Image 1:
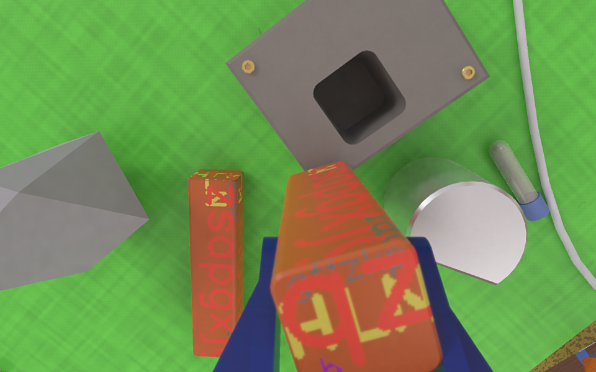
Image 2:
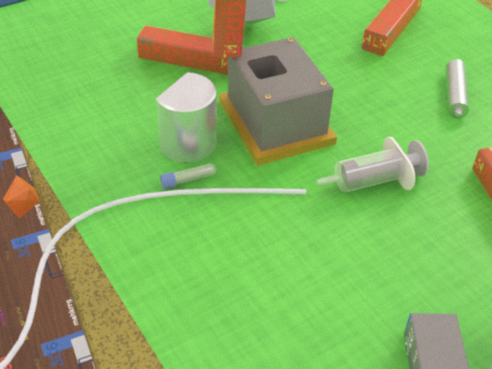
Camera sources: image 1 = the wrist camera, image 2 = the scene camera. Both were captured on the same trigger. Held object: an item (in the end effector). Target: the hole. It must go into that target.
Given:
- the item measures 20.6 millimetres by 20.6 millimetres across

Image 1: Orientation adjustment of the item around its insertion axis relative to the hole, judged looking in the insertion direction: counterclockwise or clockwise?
counterclockwise

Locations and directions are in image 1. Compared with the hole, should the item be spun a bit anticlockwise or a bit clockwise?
anticlockwise

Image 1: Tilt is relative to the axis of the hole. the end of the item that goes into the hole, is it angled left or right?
left

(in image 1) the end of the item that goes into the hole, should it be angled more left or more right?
right

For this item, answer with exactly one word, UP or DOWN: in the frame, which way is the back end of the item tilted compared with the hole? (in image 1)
UP

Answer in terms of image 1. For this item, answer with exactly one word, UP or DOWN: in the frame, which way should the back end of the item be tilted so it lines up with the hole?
DOWN

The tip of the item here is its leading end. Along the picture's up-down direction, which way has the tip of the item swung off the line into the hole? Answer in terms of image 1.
Downward

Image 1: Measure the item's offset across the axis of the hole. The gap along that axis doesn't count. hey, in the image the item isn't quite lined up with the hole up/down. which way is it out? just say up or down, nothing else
down

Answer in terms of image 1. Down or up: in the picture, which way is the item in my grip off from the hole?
down

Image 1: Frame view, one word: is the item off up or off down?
down

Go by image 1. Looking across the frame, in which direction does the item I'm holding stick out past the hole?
To the left.

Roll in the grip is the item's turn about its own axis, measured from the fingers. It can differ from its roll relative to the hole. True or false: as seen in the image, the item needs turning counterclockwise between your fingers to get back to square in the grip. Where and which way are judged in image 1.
False

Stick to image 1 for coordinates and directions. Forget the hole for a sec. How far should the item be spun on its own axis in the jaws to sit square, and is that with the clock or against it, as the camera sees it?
16.5 degrees with the clock
